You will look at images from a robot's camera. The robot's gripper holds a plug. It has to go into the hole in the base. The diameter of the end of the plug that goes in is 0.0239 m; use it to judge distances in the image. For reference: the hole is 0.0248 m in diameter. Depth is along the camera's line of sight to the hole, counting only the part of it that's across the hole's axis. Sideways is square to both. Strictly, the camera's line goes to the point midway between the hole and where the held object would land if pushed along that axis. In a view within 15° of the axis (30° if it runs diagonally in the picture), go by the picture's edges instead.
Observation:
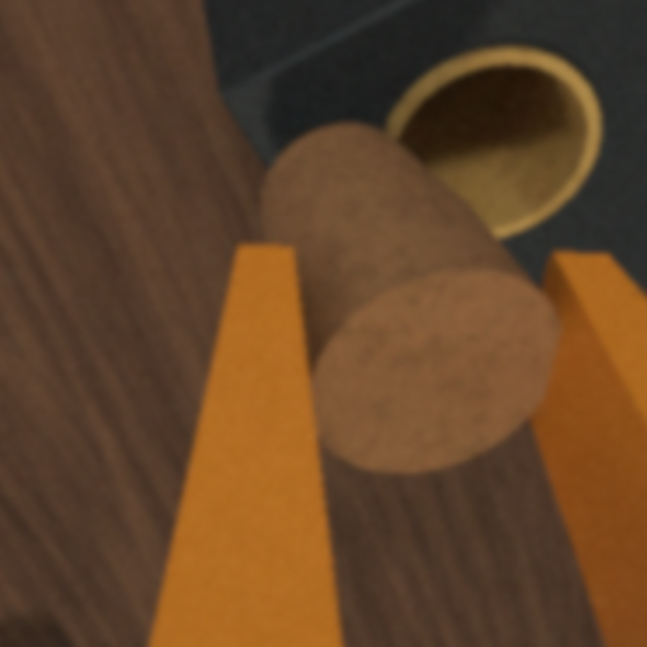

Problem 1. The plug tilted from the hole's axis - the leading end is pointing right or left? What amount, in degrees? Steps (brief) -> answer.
Leading end at x=336, y=193
30 mm back along its center line: x=422, y=350
If it were straight, that would be at x=389, y=363
The difference has a component of 34.9 px right
At about 10.2 px/mm, that's 34.9 / 10.2 = 3.4 mm
Its back end leans asin(3.4 / 30) = 7° that way, so its leading end points left
Answer: left, 7°
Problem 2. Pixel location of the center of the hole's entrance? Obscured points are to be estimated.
x=490, y=152
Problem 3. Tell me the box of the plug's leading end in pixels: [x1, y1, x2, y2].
[260, 124, 411, 257]
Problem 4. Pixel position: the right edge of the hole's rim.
x=585, y=112
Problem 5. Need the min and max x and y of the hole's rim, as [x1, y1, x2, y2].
[393, 64, 587, 231]
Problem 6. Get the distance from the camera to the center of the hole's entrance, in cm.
14.1 cm
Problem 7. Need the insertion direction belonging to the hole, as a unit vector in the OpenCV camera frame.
[-0.09, -0.60, 0.79]
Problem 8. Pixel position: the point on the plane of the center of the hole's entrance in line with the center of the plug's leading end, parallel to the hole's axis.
x=328, y=166
